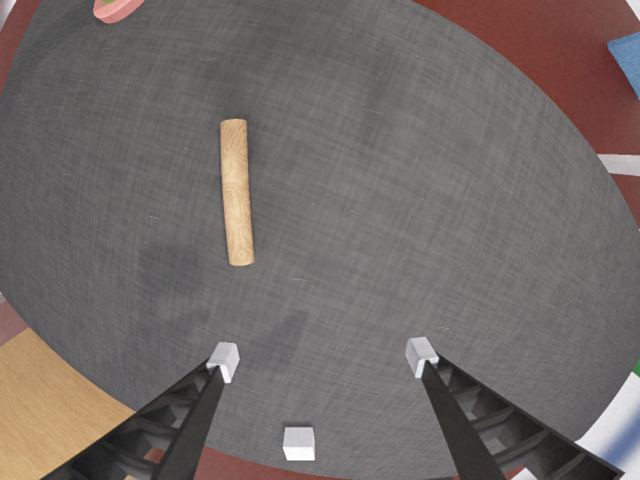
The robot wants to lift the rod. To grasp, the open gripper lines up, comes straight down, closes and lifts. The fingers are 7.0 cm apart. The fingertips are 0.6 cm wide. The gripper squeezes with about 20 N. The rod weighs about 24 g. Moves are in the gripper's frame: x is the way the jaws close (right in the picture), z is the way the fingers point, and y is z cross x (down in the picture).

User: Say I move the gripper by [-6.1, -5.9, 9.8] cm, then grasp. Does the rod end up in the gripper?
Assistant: No

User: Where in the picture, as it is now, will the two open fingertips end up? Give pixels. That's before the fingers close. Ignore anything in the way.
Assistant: [192, 198] and [281, 192]

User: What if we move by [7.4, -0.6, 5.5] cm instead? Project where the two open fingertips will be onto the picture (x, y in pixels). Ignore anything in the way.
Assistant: [385, 284] and [481, 276]

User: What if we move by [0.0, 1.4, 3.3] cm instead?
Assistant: [258, 336] and [385, 333]

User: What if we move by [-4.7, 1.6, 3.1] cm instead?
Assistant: [182, 336] and [299, 342]

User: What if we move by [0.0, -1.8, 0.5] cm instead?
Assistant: [234, 308] and [407, 303]

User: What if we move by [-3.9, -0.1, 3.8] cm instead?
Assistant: [194, 305] and [314, 308]

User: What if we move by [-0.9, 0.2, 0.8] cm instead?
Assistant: [223, 343] and [380, 342]

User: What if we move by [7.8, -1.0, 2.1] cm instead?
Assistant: [412, 303] and [518, 290]

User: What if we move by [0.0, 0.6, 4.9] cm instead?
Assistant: [262, 309] and [380, 306]
